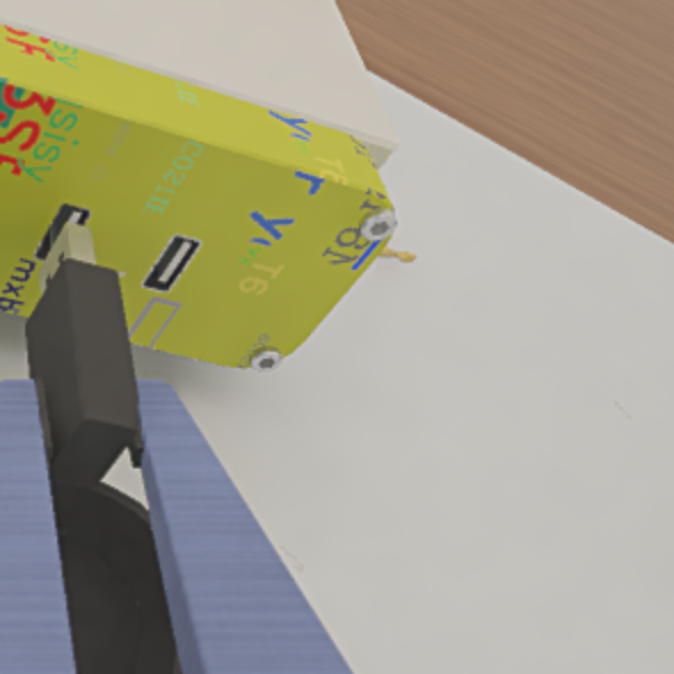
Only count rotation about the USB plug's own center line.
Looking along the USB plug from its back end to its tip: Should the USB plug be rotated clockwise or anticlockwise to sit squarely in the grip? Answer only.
Anticlockwise
